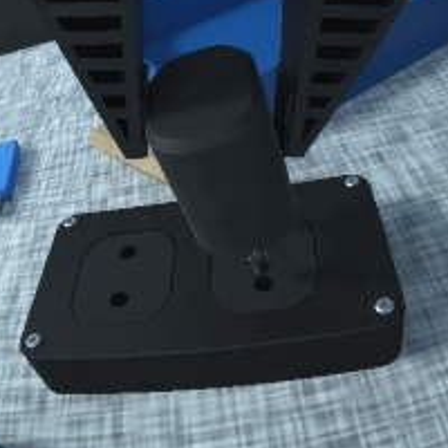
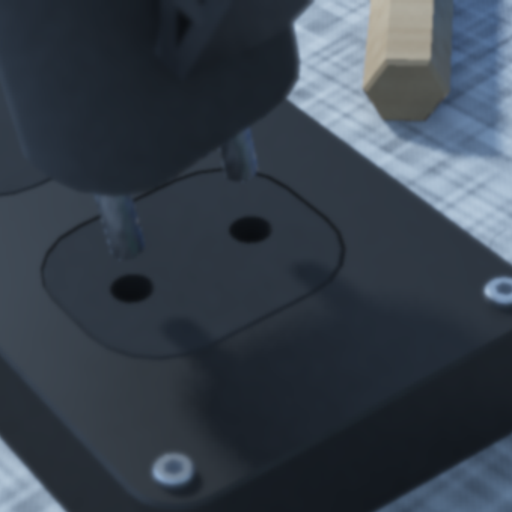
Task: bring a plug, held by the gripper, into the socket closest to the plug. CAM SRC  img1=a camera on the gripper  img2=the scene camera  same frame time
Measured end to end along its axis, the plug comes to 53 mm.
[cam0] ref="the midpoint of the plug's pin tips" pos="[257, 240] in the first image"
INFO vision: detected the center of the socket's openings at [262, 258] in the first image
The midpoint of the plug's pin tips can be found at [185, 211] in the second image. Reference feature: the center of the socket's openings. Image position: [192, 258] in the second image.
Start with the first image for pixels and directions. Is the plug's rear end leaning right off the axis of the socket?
no

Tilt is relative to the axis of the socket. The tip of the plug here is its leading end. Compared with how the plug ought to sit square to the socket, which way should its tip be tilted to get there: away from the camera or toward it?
Toward it

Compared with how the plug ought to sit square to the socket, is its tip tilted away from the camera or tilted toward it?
Away from the camera

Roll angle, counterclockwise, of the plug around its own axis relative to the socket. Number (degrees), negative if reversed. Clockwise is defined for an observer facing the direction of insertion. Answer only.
4

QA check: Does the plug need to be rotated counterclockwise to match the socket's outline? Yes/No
No
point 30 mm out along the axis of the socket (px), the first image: [245, 176]
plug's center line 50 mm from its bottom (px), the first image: [203, 98]
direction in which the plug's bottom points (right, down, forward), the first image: [0.32, 0.75, 0.58]
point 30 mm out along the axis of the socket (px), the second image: [183, 67]
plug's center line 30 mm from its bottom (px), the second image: [138, 14]
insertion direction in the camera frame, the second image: [0.10, 0.71, 0.70]
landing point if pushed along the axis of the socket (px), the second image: [187, 259]
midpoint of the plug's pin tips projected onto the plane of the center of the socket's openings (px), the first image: [262, 259]

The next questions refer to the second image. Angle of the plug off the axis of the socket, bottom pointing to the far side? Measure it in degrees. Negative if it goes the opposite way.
0
